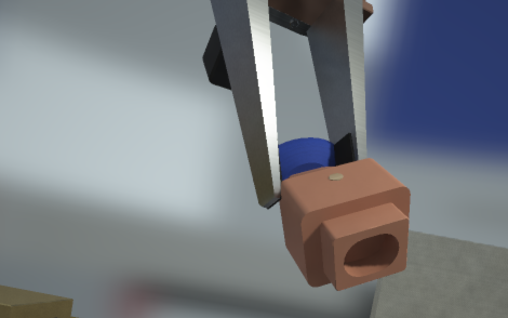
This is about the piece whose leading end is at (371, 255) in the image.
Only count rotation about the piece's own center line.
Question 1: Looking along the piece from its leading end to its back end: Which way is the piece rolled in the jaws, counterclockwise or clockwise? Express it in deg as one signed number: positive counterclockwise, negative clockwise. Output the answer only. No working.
29

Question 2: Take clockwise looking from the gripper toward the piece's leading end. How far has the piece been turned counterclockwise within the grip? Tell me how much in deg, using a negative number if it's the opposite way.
-29
